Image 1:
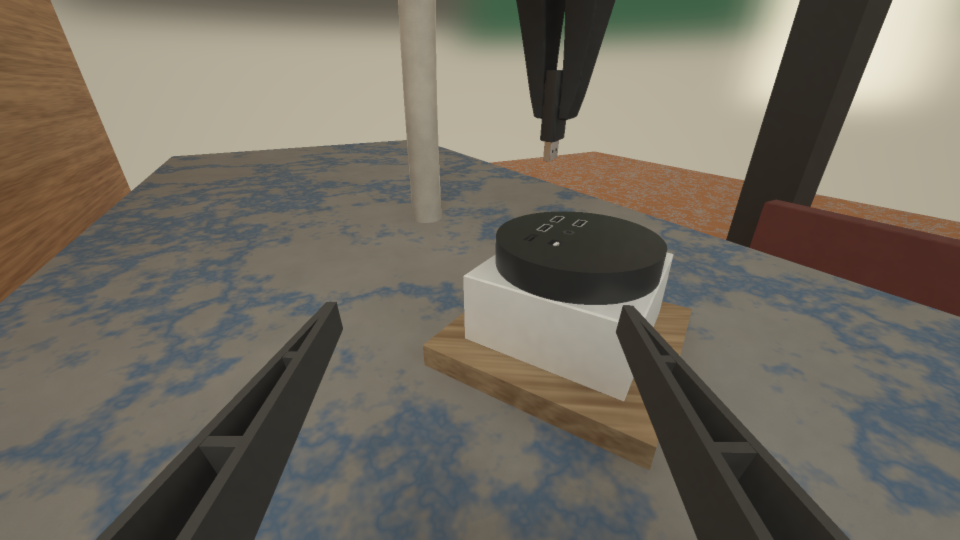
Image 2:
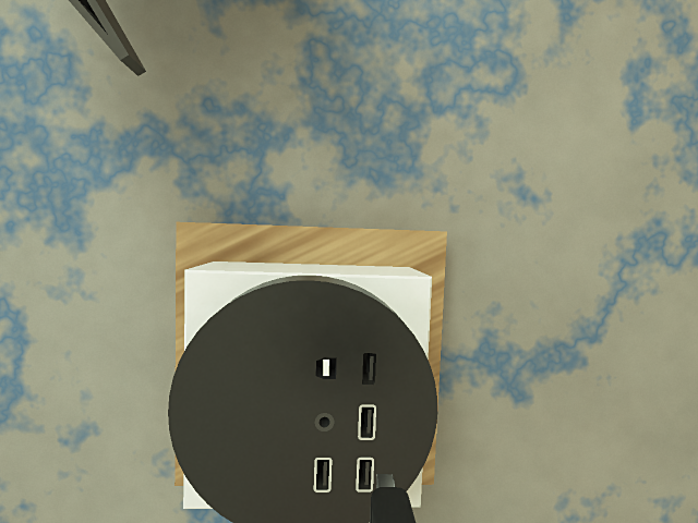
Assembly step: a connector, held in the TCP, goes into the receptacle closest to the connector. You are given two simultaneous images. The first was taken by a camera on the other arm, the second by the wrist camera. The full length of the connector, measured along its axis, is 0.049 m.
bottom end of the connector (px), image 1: (550, 159)
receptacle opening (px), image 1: (544, 227)
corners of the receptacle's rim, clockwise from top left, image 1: (537, 229), (545, 224), (552, 225), (544, 231)
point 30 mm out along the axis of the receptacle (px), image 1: (548, 183)
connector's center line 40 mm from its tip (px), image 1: (557, 88)
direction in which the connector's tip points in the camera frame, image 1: [-0.01, 0.86, 0.50]
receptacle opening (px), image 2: (367, 422)
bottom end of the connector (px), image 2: (383, 494)
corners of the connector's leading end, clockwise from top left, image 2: (376, 473), (392, 473), (390, 515), (375, 514)
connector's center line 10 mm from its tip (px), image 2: (387, 516)
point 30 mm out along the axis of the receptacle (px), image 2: (377, 465)
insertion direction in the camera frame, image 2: [-0.06, -0.08, 1.00]
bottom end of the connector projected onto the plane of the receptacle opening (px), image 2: (367, 422)
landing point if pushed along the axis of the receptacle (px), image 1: (544, 227)
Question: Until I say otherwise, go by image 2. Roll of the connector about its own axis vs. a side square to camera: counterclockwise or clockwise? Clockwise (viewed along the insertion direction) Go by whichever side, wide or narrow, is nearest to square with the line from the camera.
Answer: clockwise
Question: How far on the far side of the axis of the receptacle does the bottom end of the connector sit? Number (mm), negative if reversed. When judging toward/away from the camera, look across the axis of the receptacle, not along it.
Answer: 0
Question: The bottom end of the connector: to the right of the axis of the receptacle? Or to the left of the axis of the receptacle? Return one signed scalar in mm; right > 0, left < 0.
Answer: 0
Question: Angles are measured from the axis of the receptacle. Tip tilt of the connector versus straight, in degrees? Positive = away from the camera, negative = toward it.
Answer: +3°
